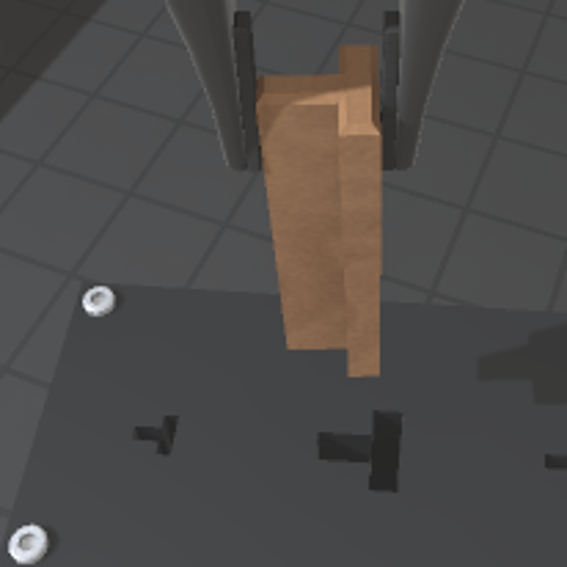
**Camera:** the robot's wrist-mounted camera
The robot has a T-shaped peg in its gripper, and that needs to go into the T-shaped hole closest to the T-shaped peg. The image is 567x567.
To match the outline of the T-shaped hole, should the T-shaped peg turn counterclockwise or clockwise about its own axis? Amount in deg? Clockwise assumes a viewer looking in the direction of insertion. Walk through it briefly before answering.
Across its tip, its midline runs from (294, 339) to (372, 337)
Matched to the T-shaped hole, that would run from (294, 336) to (372, 340)
So it's rolled about 5° counterclockwise
So: clockwise, 5 degrees
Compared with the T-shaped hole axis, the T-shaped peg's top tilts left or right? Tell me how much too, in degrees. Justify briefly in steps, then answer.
Tip at (333, 338)
50 mm back along its center line: (323, 171)
If it were straight, that would be at (330, 161)
The difference has a component of 7.4 px left
At about 6.62 px/mm, that's 7.4 / 6.62 = 1.1 mm
Its top leans asin(1.1 / 50) = 1° that way, so its tip points right
So: left, 1 degree
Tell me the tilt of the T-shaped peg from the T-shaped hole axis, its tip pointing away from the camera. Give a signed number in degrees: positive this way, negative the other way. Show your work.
If it were straight, the T-shaped peg would be seen about 32° from end-on
It's seen about 30° from end-on
Its top leans 32 - 30 = 2° toward the camera, so its tip points away from the camera
So: 2
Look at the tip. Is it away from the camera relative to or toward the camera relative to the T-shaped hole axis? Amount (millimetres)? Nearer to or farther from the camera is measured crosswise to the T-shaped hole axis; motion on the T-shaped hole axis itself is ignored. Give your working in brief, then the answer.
Tip at (333, 338), T-shaped hole at (358, 448)
Gap along the axis ≈ 32.8 mm
Pushed straight in, it lands at (335, 422)
Its miss has a component of 25.9 px away from the camera
Scale that way ≈ 4.5 px/mm
Offset = 25.9 / 4.5 = 5.8 mm
So: away, 5.8 mm
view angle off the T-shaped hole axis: 26 degrees
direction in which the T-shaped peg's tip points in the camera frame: [0.01, 0.66, 0.75]
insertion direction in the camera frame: [-0.01, 0.69, 0.72]
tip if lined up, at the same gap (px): (360, 365)
